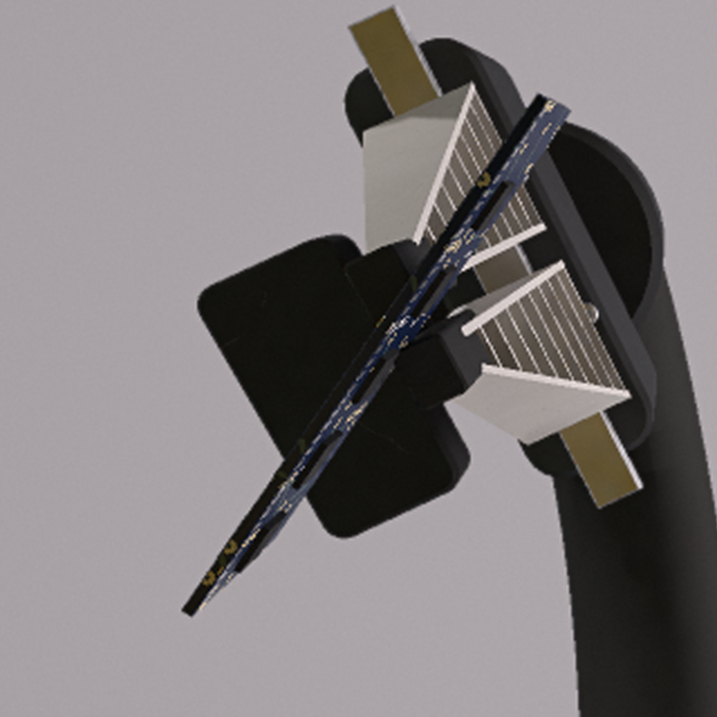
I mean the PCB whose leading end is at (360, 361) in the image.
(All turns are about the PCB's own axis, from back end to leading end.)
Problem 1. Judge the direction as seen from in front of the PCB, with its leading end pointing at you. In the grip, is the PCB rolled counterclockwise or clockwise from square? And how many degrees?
29° counterclockwise
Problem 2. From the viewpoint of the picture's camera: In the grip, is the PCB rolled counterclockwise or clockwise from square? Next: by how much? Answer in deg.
29° counterclockwise
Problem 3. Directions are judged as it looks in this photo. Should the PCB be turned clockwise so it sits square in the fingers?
Yes
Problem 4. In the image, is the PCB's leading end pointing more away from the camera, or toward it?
Toward
